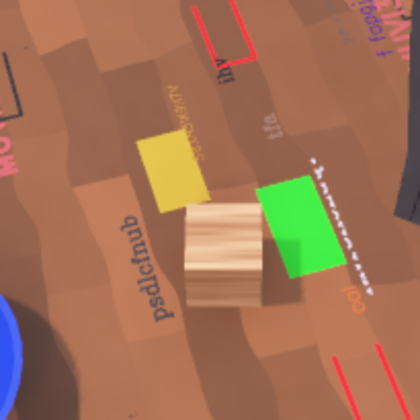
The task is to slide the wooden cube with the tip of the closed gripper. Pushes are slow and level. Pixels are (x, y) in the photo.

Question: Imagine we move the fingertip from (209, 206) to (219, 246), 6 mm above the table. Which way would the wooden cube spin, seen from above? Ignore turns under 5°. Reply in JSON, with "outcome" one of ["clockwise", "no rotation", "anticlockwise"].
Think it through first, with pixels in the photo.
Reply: In the photo, it goes mostly down.
The center of mass is at (223, 255). Projected to the push's height, it's at (224, 268).
The push's line passes through the center of mass.
Pushing down, through the center of mass, slides it with almost no turn.
Answer: {"outcome": "no rotation"}
